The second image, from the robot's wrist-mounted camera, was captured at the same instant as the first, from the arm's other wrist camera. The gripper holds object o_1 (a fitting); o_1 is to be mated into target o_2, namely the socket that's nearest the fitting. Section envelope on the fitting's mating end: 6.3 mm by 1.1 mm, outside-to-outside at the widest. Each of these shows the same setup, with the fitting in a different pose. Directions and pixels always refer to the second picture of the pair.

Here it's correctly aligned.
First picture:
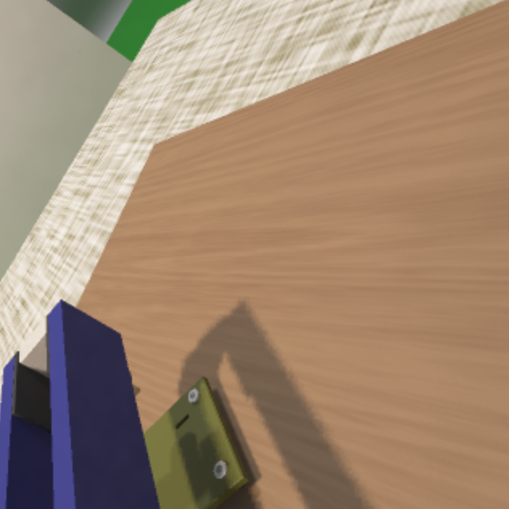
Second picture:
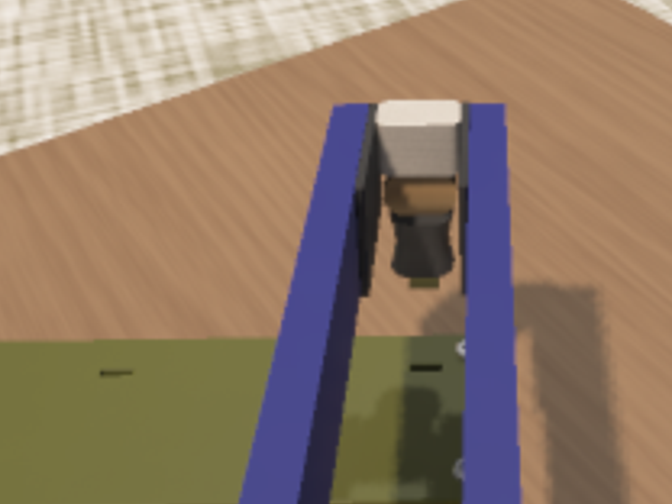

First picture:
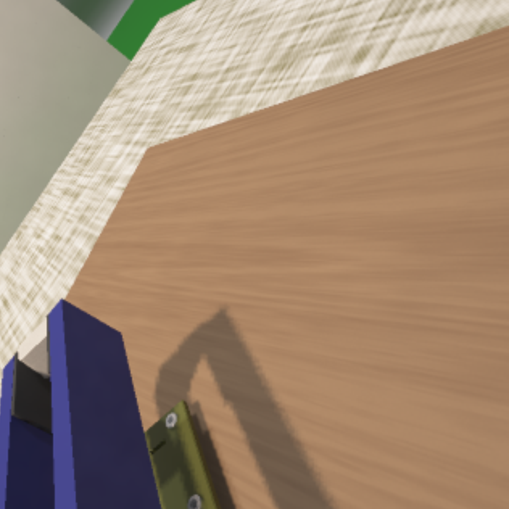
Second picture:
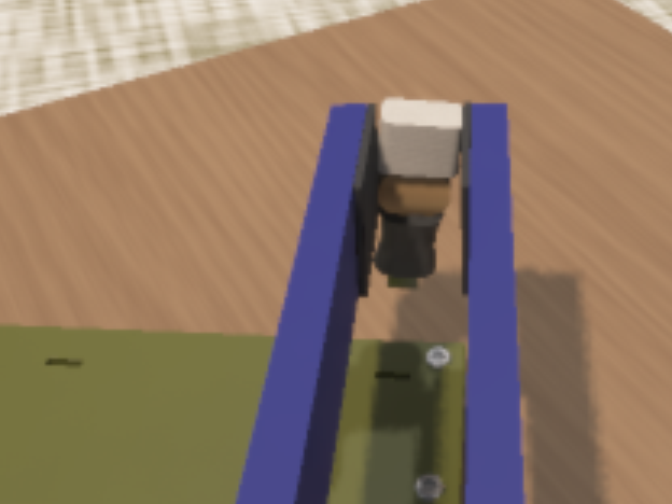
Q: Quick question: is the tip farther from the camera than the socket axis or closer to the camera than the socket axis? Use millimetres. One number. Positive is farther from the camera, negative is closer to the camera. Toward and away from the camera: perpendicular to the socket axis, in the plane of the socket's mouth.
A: 10.4

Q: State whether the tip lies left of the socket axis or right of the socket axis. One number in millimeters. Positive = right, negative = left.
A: 1.4

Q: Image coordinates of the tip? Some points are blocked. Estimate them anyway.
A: (402, 286)

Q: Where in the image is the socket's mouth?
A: (392, 374)

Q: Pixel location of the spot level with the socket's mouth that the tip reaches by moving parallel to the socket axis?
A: (400, 334)

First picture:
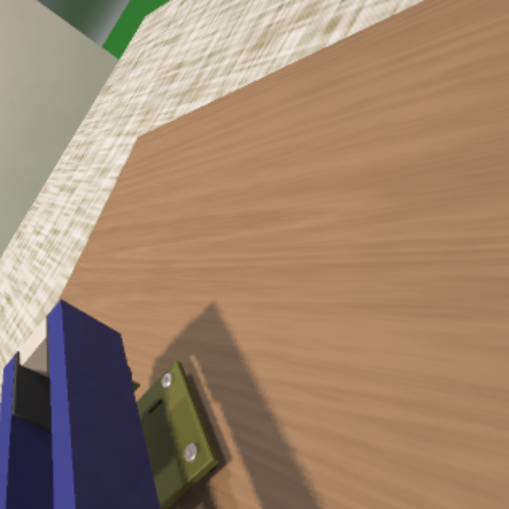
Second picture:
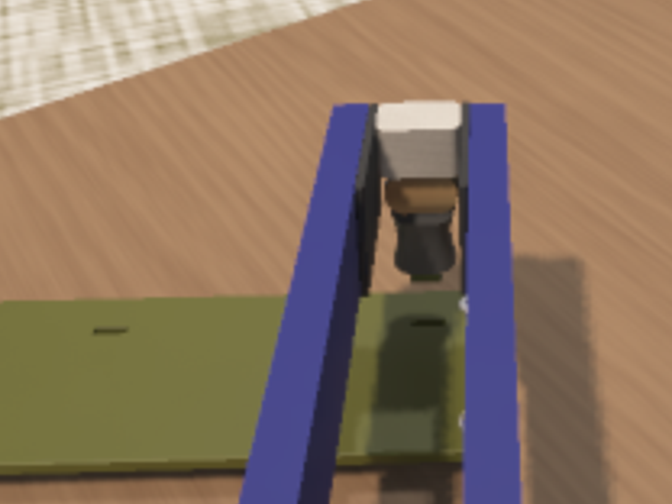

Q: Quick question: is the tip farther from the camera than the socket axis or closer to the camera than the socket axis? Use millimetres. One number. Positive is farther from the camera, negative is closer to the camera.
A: 3.2

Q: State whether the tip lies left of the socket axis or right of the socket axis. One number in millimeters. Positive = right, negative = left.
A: -0.2

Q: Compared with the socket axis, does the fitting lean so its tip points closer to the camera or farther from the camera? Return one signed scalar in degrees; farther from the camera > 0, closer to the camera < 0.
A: 4

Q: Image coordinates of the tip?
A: (426, 280)

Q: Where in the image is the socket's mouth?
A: (428, 322)

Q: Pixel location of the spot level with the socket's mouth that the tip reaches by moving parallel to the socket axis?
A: (427, 311)

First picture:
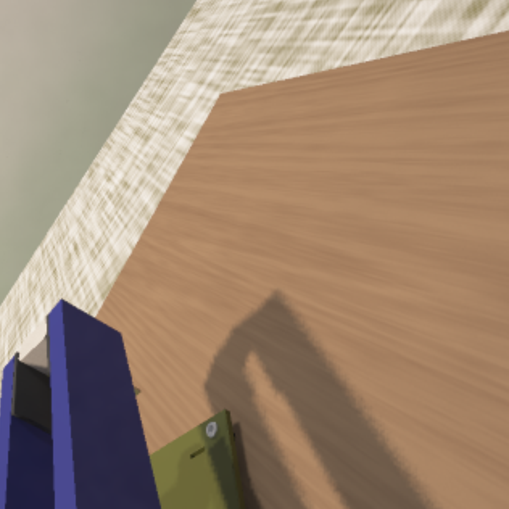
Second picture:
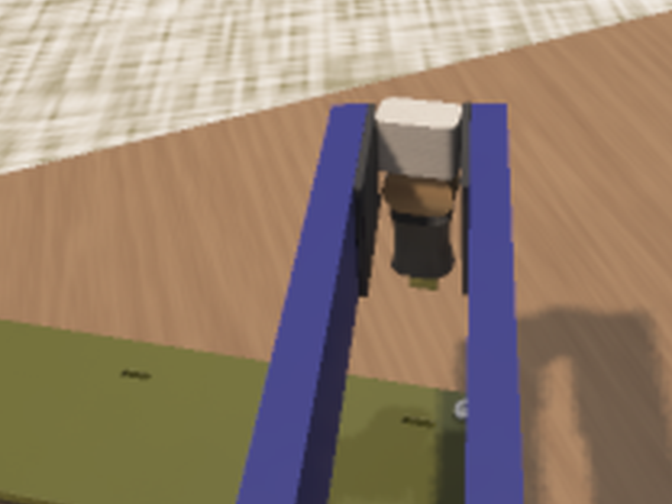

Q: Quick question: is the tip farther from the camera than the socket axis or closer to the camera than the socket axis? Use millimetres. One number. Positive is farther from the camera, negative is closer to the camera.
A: 9.0

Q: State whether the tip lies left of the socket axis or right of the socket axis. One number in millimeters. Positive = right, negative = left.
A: 3.3

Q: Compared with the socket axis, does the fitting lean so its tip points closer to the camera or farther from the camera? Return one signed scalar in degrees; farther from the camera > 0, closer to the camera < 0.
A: 1

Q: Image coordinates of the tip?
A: (423, 287)

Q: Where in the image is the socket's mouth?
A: (419, 421)

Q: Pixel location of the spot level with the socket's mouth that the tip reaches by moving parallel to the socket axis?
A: (431, 384)

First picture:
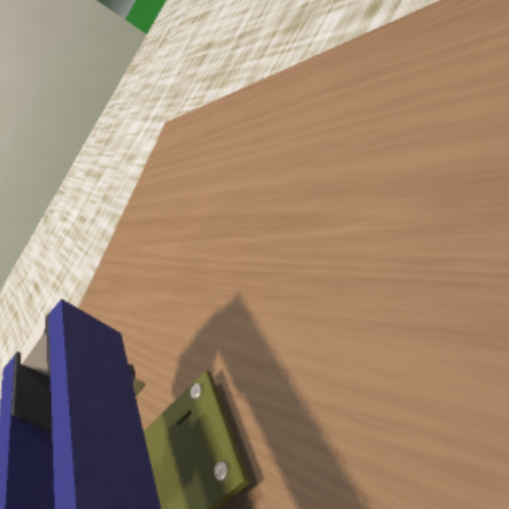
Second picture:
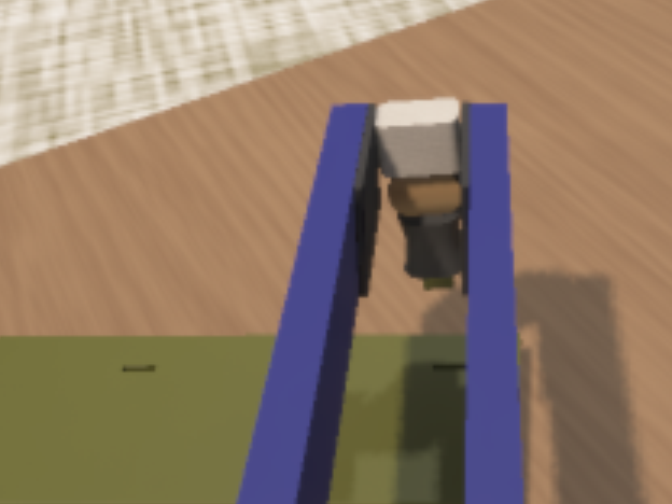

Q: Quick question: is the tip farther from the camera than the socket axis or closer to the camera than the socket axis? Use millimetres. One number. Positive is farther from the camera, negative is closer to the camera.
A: 4.7

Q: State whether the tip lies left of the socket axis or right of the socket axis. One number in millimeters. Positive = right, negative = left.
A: -0.9

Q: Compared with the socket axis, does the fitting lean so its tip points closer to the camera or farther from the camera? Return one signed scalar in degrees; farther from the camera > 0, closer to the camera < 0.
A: 0

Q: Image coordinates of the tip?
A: (439, 287)

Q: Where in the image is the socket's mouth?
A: (449, 366)

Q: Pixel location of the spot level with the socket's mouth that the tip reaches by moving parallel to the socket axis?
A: (443, 349)

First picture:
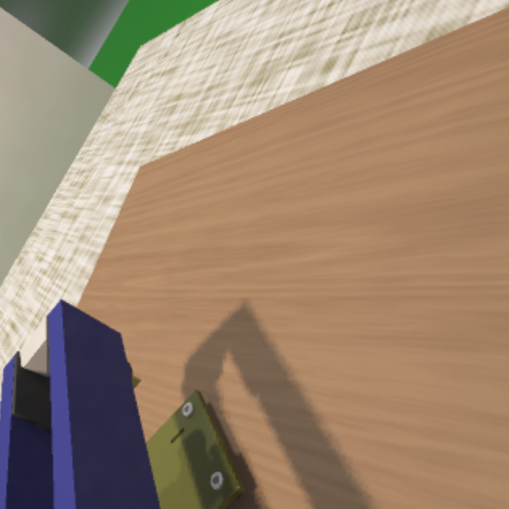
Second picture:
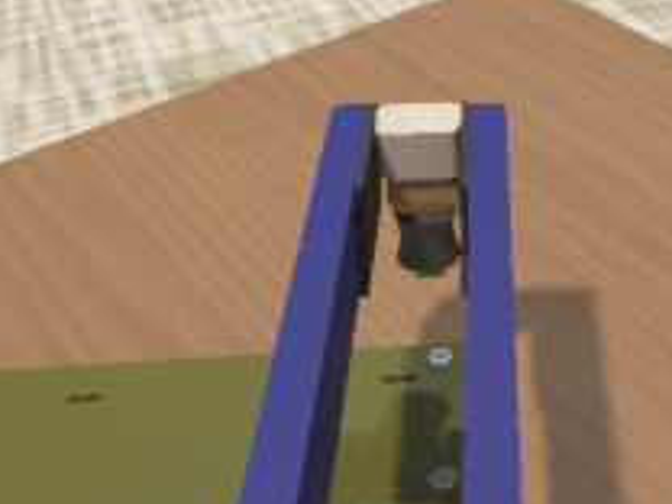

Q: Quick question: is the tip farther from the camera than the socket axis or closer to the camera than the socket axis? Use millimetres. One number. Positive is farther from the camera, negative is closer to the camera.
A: 3.0

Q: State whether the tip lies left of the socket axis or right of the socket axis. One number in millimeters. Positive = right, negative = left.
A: 7.2

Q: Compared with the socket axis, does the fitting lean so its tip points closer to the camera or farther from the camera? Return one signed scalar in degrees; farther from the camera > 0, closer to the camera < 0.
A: 7

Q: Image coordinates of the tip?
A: (430, 275)

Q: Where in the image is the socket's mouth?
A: (398, 378)

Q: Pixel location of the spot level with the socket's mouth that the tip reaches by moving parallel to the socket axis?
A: (432, 364)
